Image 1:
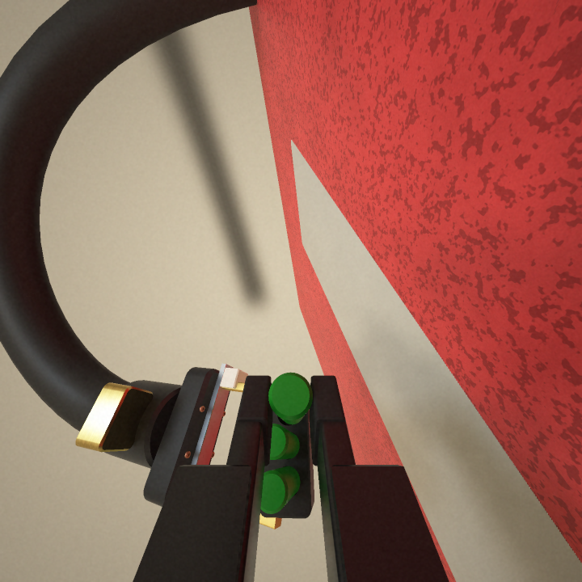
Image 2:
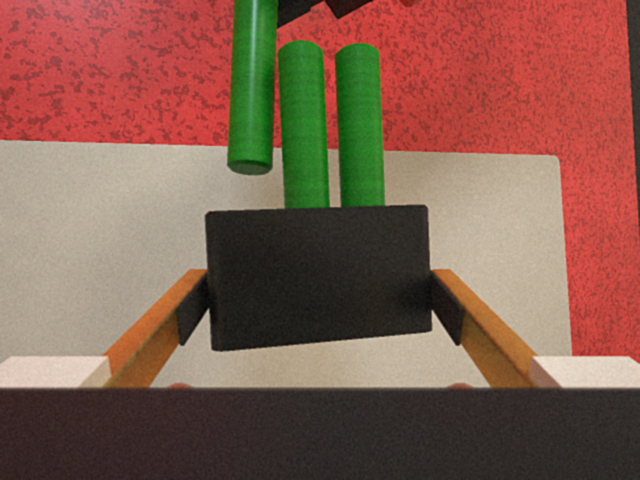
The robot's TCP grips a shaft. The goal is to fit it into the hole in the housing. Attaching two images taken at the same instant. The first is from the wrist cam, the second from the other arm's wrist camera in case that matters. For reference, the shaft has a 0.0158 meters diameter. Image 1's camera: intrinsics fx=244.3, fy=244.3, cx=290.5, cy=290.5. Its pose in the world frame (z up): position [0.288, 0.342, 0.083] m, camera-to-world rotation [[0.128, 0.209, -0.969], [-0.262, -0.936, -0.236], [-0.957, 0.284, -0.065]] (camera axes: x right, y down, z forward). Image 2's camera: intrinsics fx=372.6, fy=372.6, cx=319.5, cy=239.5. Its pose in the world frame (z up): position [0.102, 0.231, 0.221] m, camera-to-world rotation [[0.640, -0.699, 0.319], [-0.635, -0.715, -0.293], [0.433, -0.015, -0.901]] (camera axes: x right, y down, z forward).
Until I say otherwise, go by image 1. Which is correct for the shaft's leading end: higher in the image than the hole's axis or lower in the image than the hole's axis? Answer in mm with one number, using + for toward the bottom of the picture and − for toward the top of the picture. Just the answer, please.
+1.0
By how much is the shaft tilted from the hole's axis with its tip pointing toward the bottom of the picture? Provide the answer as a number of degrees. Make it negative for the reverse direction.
-5
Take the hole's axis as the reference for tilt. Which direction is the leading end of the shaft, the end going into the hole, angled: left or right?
left
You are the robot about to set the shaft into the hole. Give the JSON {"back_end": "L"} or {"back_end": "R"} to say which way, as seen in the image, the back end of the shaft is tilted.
{"back_end": "R"}
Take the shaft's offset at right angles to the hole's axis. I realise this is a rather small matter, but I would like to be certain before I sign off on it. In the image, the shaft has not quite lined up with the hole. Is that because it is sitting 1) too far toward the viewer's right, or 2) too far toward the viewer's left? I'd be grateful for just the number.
1
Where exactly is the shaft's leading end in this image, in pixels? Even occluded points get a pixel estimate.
[292, 411]
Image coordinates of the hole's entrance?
[288, 413]
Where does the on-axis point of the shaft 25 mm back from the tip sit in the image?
[291, 408]
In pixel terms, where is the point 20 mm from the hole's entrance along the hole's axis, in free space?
[283, 408]
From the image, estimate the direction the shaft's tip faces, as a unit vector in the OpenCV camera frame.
[0.01, 0.49, 0.87]
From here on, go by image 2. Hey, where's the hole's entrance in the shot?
[248, 212]
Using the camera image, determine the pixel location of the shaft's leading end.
[249, 170]
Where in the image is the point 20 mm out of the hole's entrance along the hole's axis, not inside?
[245, 152]
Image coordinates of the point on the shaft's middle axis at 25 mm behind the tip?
[252, 101]
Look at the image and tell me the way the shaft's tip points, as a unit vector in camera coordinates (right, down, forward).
[-0.02, 0.99, -0.11]
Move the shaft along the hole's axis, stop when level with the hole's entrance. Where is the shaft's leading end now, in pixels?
[251, 213]
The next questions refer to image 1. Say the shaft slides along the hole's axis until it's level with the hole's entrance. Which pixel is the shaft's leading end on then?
[294, 414]
